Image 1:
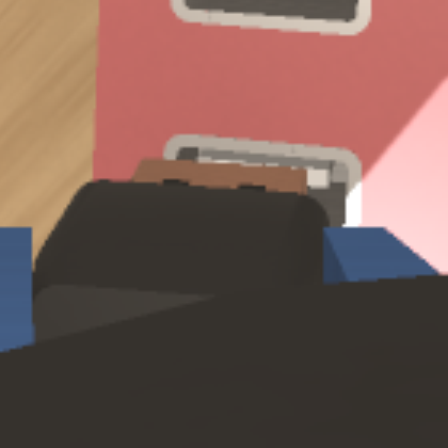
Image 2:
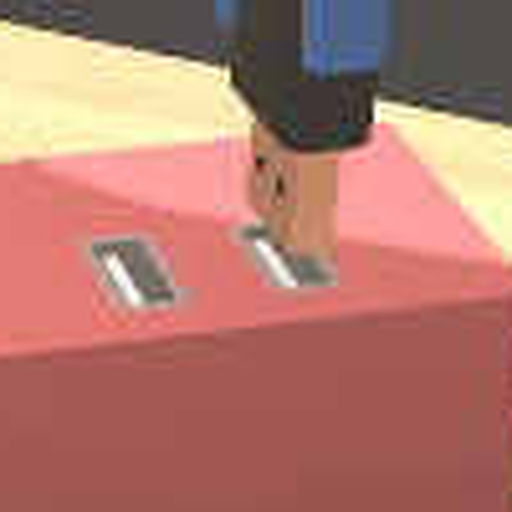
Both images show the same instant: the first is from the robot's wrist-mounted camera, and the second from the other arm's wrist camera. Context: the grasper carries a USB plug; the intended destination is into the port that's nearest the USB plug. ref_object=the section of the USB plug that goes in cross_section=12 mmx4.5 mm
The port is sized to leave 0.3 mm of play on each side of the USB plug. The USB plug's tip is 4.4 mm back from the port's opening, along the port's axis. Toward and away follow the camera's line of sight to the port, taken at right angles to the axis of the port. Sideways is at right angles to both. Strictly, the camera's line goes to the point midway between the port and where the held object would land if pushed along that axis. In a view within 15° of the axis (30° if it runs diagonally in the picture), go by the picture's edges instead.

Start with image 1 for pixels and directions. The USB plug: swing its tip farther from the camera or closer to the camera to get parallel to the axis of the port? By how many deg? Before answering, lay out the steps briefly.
Tip at [223, 191]
20 mm back along its center line: [181, 291]
If it were straight, that would be at [182, 282]
The difference has a component of 8.5 px farther from the camera
At about 15.03 px/mm, that's 8.5 / 15.03 = 0.6 mm
Its back end leans asin(0.6 / 20) = 2° that way, so its tip points closer to the camera
So: Farther, 2°
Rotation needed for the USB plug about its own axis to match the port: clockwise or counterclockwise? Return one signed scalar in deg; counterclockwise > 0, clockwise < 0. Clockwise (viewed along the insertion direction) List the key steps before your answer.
Across its tip, its midline runs from [141, 186] to [307, 197]
Matched to the port, that would run from [141, 183] to [307, 200]
So it's rolled about 2° counterclockwise
So: -2
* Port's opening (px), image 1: [260, 187]
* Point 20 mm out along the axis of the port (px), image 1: [226, 275]
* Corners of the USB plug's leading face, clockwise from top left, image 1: [141, 156], [307, 167], [306, 227], [141, 216]
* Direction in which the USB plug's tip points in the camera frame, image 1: [0.22, -0.15, 0.96]
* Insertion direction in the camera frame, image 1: [0.22, -0.12, 0.97]
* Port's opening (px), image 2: [284, 255]
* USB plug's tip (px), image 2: [287, 226]
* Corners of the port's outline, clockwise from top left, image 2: [238, 228], [287, 222], [332, 282], [281, 288]
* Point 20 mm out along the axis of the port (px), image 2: [296, 69]
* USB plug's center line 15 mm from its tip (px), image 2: [301, 86]
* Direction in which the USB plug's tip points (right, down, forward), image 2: [-0.06, 0.92, 0.40]
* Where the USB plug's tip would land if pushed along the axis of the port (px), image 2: [285, 266]
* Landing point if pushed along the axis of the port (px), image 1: [231, 175]
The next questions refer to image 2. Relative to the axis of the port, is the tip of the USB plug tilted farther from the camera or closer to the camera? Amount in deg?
Closer, 1°
